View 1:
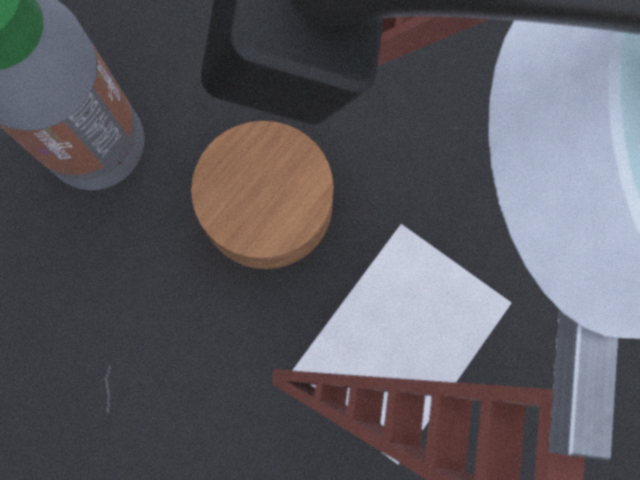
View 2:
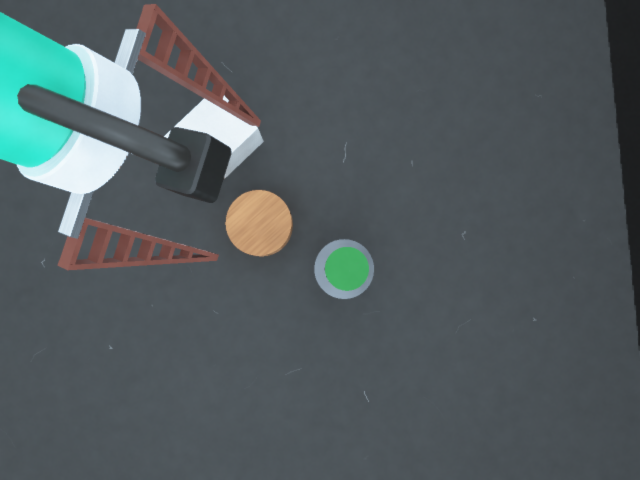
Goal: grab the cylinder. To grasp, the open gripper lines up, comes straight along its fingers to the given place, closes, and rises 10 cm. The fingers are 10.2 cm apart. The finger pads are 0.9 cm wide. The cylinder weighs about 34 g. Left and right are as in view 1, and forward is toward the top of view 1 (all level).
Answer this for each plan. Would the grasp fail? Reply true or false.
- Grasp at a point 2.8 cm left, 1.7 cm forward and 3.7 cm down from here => false
